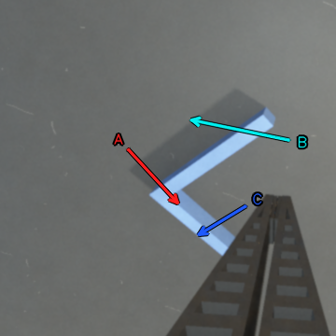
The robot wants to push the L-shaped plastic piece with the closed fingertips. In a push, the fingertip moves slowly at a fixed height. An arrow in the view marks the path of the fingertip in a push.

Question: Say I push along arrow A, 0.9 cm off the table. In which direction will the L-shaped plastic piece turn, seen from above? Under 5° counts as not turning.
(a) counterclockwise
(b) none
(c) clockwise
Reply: a
